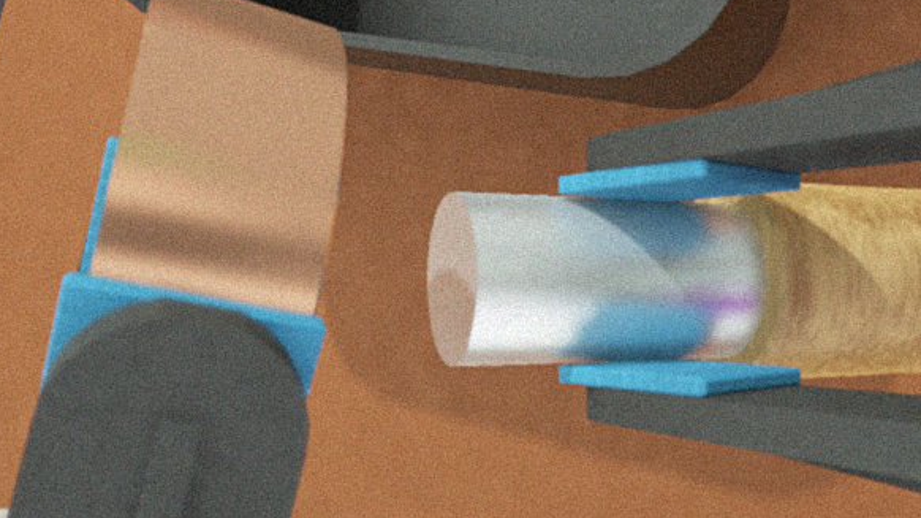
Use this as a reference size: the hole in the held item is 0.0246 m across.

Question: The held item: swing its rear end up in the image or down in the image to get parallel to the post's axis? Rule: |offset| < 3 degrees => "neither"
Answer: Down

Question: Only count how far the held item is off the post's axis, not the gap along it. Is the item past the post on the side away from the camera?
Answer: No

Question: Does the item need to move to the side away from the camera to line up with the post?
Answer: Yes

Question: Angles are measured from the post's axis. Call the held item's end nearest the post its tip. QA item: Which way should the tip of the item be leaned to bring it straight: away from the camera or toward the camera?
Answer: The tip should be leaned 3° toward the camera.
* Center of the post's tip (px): x=450, y=279
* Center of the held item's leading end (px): x=277, y=261
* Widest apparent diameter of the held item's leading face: 479 px
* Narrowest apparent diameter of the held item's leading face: 81 px
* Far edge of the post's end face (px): x=427, y=278
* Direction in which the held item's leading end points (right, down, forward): [0.88, 0.19, 0.43]
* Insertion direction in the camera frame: [0.92, 0.00, 0.38]
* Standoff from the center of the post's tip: 23.2 mm
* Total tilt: 12 degrees
